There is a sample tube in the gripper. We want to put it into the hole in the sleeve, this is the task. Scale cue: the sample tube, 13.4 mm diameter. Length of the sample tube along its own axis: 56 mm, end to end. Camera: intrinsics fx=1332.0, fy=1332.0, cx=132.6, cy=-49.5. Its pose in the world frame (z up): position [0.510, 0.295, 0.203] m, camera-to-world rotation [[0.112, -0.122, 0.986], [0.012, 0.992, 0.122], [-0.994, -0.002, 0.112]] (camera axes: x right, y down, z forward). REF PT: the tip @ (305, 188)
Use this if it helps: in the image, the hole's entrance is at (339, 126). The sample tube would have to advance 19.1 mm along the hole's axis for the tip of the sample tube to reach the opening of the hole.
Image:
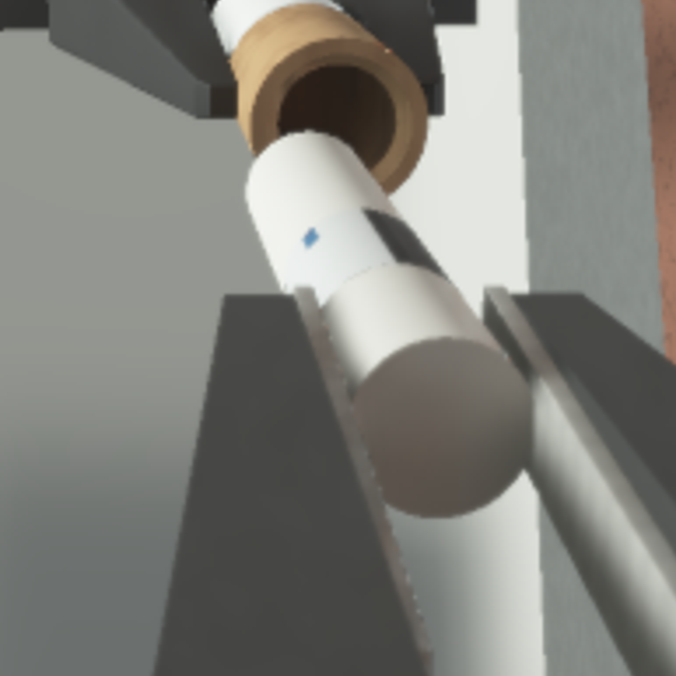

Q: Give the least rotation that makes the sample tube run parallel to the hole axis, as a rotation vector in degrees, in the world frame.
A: [0, 0, 0]
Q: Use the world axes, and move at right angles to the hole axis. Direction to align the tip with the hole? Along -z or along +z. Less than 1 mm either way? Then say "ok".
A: -z
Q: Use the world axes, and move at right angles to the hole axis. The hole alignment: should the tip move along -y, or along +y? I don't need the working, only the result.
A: -y
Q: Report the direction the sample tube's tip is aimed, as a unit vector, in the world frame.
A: [0.99, 0.00, 0.15]
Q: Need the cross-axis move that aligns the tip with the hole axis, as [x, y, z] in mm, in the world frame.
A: [1.1, -2.0, -7.4]
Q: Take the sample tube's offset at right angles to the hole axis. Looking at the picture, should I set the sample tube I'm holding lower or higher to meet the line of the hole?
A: higher
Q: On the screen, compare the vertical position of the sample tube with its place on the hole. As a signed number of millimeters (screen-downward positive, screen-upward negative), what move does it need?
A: -2 mm
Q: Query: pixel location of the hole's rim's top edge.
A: (340, 66)
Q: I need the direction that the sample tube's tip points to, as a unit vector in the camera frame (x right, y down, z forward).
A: [-0.04, -0.12, 0.99]
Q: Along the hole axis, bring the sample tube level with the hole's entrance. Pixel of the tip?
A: (280, 143)
